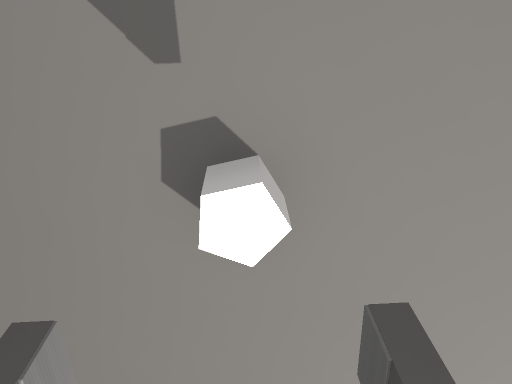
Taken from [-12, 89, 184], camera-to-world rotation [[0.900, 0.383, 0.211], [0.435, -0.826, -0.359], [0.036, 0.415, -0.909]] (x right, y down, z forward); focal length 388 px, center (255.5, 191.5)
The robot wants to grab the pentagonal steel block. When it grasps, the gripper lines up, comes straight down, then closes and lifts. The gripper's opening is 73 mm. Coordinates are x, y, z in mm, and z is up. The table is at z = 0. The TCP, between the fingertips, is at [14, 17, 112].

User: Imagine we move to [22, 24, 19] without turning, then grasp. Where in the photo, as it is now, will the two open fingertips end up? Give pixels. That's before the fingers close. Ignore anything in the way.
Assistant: [171, 192] and [327, 184]

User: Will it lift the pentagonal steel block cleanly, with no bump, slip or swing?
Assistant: Yes.

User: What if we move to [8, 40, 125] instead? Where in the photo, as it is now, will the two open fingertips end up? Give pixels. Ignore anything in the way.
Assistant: [41, 326] and [414, 307]
